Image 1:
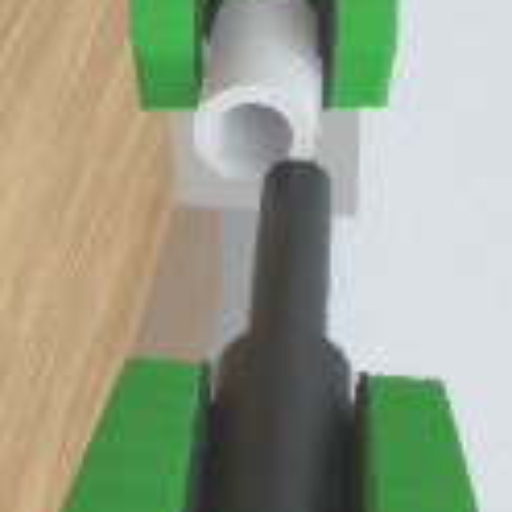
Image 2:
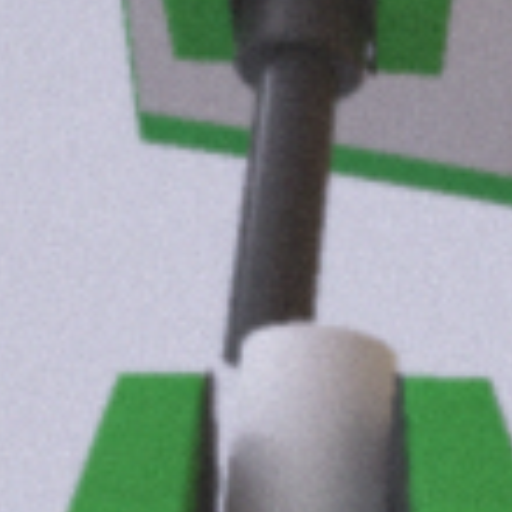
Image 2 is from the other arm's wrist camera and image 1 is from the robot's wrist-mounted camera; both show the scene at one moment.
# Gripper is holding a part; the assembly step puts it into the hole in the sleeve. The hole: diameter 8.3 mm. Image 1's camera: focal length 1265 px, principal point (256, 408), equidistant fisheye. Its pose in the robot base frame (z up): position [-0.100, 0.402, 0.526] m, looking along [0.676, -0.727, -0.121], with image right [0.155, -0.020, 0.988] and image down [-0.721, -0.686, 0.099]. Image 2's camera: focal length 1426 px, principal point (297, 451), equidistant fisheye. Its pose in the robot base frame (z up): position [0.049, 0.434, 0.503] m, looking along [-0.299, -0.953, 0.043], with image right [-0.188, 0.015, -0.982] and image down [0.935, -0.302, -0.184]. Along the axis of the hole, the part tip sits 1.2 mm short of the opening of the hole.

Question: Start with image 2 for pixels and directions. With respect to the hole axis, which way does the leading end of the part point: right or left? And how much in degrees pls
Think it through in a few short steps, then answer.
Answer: Leading end at (266, 361)
30 mm back along its center line: (300, 60)
If it were straight, that would be at (301, 63)
The difference has a component of 0.6 px left
At about 10.78 px/mm, that's 0.6 / 10.78 = 0.1 mm
Its back end leans asin(0.1 / 30) = 0° that way
Answer: 0°
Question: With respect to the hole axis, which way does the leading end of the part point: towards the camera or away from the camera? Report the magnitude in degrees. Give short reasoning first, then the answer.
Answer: Leading end at (266, 361)
30 mm back along its center line: (300, 60)
If it were straight, that would be at (301, 63)
The difference has a component of 3.2 px towards the camera
At about 5.83 px/mm, that's 3.2 / 5.83 = 0.5 mm
Its back end leans asin(0.5 / 30) = 1° that way, so its leading end points away from the camera
Answer: away, 1°
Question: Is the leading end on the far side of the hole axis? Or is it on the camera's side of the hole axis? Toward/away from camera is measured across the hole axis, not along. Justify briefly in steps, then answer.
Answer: Image 2: leading end at (266, 361), hole at (320, 355)
Image 1: leading end at (297, 187), hole at (253, 136)
Let g be the gap along the axis, d the offset away from image 2's camera, and s the offset to the right in image 2
s ≈ -4.4 mm
In image 2 it looks -1.0 mm out along the axis: 0.93 g - 0.37 d - 0.01 s = -1.0
In image 1 it looks 4.9 mm out along the axis: 0.57 g + 0.81 d + 0.12 s = 4.9
Solving: g = 1.2 mm, d = 5.9 mm
Answer: far side
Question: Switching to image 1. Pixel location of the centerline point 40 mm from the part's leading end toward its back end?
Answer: (277, 471)
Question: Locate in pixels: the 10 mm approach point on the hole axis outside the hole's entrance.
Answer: (247, 193)
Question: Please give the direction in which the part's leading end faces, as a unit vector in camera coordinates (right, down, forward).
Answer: [0.06, -0.71, 0.70]
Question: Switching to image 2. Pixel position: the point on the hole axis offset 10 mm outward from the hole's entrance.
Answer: (331, 243)
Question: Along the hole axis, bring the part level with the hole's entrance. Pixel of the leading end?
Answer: (264, 374)
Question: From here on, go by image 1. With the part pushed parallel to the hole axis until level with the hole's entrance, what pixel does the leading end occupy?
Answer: (297, 180)
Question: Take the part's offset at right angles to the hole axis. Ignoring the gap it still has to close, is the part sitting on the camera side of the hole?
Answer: No
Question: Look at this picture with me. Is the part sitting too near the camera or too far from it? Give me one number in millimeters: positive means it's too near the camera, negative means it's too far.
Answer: -5.3 mm
